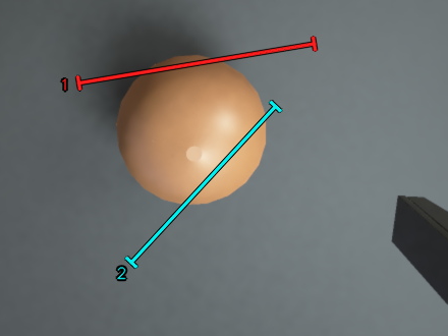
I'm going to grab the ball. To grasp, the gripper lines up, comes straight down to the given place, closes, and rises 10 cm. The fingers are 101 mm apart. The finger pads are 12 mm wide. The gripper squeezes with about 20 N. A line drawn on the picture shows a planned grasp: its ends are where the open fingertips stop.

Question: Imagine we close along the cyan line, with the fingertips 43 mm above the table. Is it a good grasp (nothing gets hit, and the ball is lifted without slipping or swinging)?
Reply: No.
